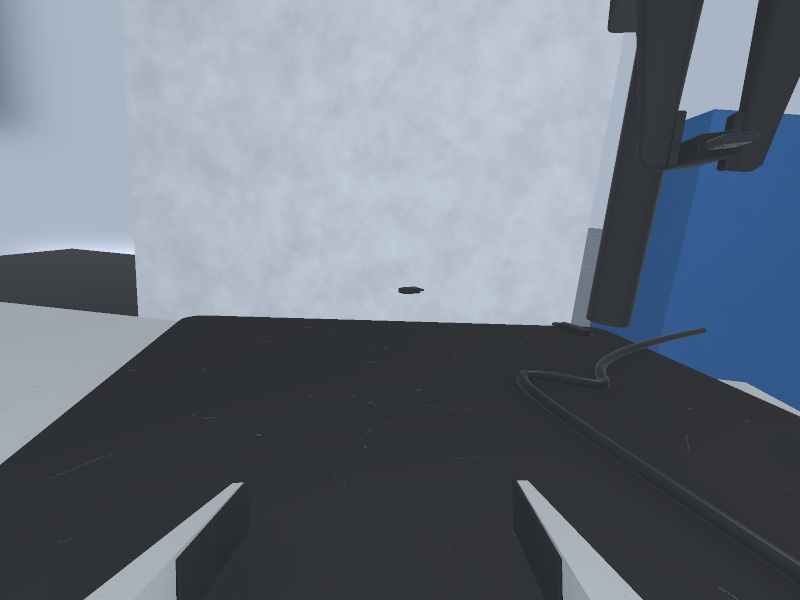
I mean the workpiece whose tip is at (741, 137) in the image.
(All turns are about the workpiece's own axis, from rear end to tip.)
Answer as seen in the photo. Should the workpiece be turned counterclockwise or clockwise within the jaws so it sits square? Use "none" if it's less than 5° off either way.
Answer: Clockwise
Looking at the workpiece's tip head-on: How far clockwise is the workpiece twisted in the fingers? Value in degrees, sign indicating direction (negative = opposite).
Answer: -10.1
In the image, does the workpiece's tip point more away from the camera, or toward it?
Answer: Toward
